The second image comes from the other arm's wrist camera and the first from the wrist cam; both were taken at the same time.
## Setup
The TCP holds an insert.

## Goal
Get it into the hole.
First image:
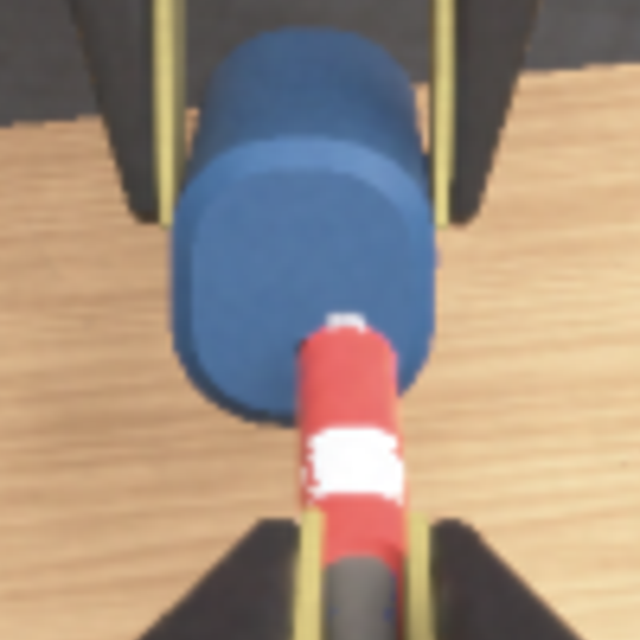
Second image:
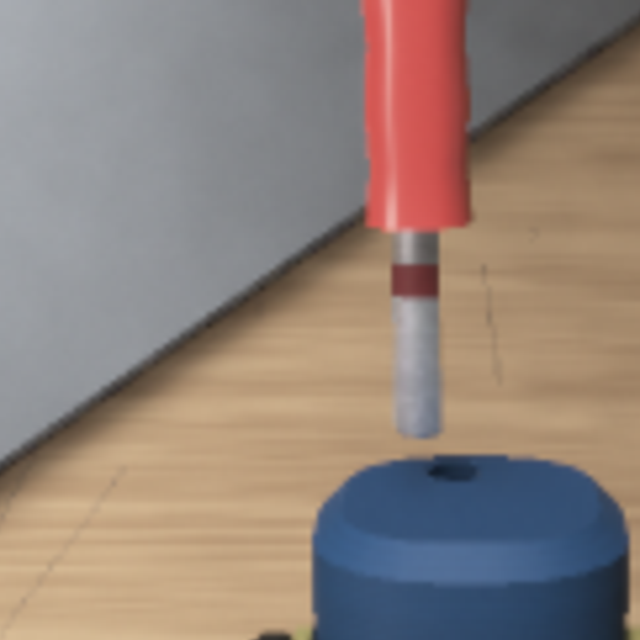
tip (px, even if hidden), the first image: [342, 334]
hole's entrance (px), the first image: [313, 365]
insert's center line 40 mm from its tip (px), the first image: [353, 563]
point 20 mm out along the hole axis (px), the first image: [310, 463]
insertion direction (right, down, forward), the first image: [0.00, -0.26, 0.97]
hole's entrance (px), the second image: [458, 471]
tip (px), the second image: [425, 431]
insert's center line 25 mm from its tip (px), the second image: [417, 48]
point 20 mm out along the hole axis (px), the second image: [457, 179]
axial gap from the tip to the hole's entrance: 4 mm
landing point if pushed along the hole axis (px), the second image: [425, 487]
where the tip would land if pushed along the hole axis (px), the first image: [342, 318]

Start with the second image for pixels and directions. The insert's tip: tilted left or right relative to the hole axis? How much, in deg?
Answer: right, 1°

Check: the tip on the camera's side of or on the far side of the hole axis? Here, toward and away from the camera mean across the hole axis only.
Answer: camera's side

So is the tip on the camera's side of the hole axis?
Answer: yes

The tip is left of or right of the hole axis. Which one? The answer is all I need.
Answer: left

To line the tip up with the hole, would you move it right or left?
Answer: right

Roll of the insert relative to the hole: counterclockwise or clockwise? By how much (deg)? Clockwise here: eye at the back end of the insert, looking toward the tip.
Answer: Hard to tell from this view: probably between 13° clockwise and 18° counterclockwise. I'd look again from closer, or from another side.
